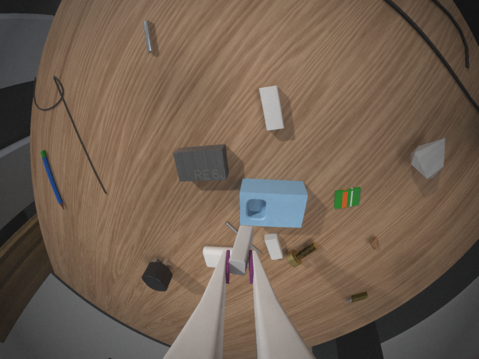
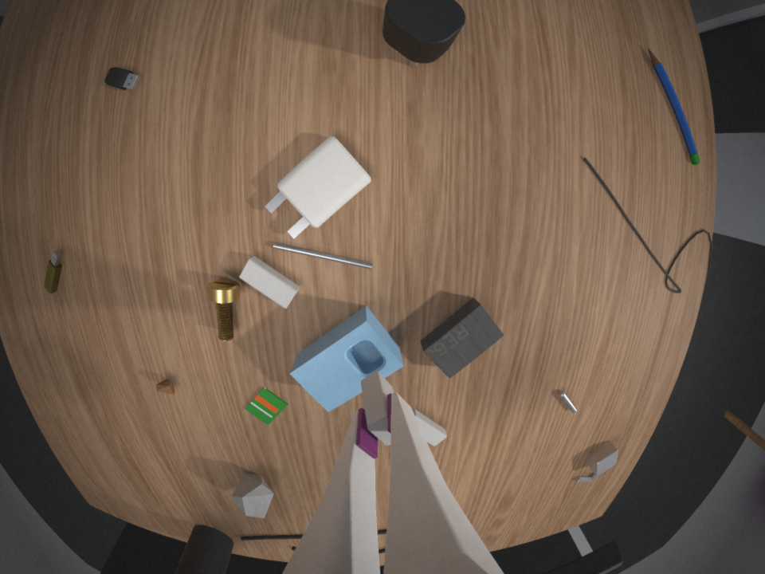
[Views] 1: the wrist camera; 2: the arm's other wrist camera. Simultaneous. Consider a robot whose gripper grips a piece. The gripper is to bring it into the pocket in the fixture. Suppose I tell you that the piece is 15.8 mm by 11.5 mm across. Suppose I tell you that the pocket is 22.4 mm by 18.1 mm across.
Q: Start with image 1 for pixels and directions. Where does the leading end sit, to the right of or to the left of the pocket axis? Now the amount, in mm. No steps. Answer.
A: Left, 7.0 mm

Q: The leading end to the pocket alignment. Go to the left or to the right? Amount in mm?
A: Right, 7.0 mm
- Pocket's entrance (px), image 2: (365,358)
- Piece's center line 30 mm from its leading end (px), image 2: (384,419)
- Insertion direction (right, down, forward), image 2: [-0.05, -0.28, 0.96]
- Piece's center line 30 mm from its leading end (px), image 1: (239,259)
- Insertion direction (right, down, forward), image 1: [0.11, -0.46, 0.88]

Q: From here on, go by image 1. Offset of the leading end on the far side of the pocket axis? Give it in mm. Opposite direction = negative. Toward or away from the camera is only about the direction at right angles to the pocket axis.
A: -0.8
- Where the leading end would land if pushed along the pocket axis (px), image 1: (249,208)
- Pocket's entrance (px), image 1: (256,210)

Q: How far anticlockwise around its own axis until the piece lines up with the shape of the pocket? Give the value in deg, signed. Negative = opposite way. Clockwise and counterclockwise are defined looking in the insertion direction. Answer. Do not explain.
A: 0
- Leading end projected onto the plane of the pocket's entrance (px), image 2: (374,354)
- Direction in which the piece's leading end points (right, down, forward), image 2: [-0.14, -0.26, 0.96]

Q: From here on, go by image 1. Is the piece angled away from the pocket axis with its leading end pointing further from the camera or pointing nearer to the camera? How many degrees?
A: Further, 2 degrees

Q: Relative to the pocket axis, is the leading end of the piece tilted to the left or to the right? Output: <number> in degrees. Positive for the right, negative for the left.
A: 5

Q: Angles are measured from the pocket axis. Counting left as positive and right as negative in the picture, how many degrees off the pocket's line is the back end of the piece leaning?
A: 5°
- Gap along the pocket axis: 34.7 mm
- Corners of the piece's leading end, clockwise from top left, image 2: (359,381), (376,369), (393,388), (377,399)
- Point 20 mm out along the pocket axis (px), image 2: (365,375)
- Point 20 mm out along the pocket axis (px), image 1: (255,223)
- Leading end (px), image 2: (376,385)

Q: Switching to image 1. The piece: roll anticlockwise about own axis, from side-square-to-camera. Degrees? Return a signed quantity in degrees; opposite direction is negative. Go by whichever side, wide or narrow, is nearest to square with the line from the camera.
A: 10
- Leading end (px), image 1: (246,232)
